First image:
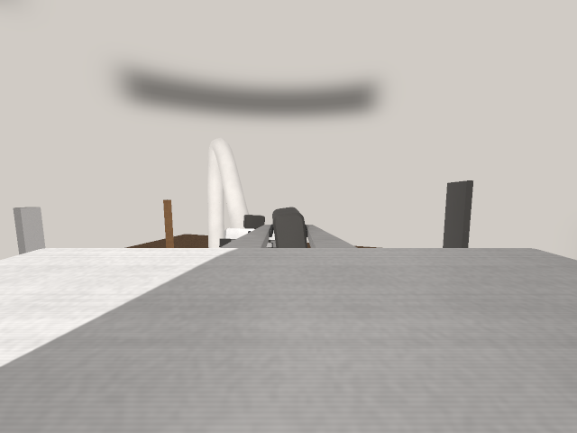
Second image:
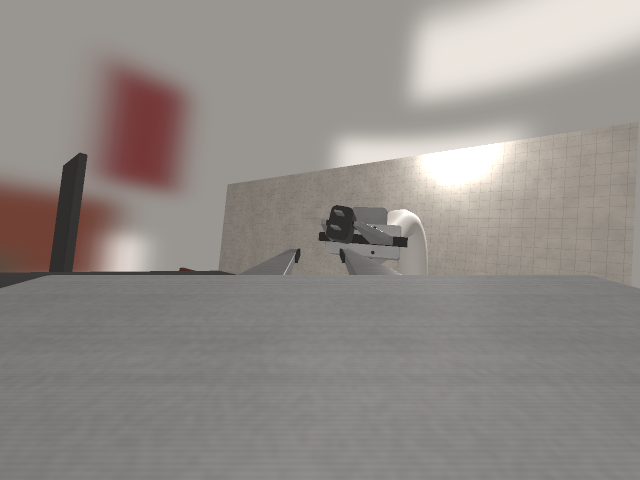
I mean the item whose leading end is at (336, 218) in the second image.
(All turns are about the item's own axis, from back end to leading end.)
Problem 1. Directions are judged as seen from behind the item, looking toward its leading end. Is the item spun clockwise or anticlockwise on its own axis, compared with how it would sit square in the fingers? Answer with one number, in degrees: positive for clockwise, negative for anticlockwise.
-7
